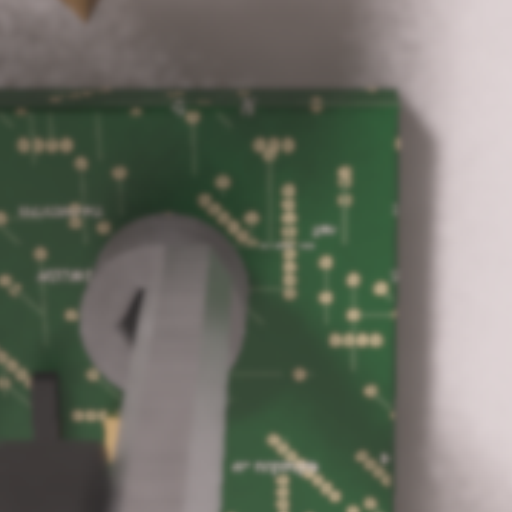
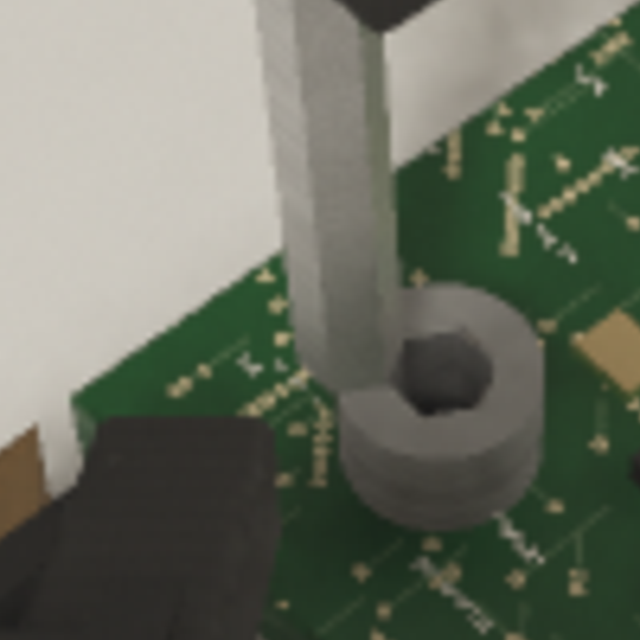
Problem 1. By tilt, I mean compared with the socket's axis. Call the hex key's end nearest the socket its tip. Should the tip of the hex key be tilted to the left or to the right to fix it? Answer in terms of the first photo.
The tip should be tilted to the right.

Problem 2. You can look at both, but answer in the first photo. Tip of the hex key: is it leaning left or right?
Left.

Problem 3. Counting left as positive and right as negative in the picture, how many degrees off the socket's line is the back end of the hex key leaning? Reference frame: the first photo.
-2°

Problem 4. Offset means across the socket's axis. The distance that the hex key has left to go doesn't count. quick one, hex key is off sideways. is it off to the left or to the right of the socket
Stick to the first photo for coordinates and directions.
to the right

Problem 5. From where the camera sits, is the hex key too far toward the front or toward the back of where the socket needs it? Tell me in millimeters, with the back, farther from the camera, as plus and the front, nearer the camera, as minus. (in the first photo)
-7.0 mm

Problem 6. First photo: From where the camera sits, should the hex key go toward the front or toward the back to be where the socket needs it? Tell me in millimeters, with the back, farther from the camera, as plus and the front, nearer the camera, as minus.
+7.0 mm
